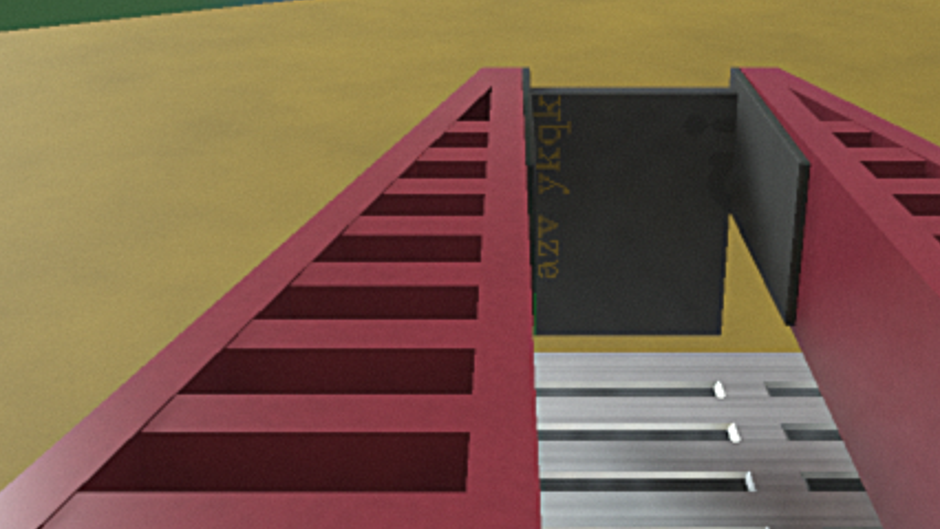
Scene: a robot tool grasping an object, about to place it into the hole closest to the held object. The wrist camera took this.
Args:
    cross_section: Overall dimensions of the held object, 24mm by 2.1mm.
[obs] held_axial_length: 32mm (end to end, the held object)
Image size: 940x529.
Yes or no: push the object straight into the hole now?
Yes. It's lined up and straight, so push it straight in.
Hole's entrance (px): (622, 389)
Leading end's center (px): (624, 332)
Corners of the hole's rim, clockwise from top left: (527, 384), (715, 384), (719, 394), (527, 394)
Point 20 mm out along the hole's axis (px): (627, 247)
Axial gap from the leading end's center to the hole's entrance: 8.3 mm
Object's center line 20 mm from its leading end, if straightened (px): (630, 184)
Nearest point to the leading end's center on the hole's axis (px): (624, 332)
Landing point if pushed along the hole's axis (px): (622, 389)
